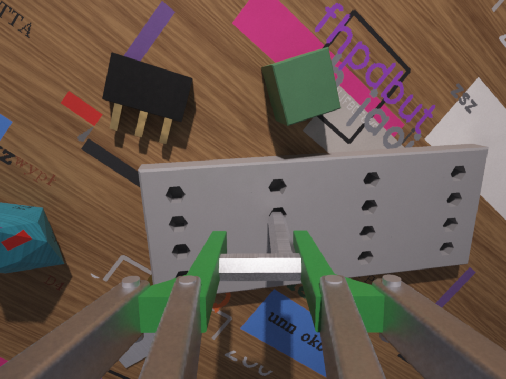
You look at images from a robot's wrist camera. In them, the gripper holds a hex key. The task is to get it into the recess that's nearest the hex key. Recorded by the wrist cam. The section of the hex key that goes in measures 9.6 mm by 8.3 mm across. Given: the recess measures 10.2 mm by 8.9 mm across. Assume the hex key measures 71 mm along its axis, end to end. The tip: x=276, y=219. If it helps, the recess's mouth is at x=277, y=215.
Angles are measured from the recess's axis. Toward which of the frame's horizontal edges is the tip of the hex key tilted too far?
Toward the bottom edge
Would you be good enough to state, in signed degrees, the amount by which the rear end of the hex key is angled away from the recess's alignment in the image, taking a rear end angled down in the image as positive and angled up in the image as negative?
-7.4°
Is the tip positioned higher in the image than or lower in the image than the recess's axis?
Lower
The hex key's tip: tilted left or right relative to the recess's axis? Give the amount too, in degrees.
10.3 degrees right
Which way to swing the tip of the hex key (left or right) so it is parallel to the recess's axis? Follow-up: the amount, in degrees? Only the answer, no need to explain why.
10.3 degrees left
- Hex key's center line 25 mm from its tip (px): x=279, y=232
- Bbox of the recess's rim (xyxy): [269, 207, 286, 223]
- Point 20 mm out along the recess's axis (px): x=287, y=229
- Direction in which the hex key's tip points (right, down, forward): [0.02, -0.17, 0.99]
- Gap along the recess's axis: 3.0 mm
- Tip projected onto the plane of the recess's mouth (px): x=275, y=217
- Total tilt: 12.7 degrees
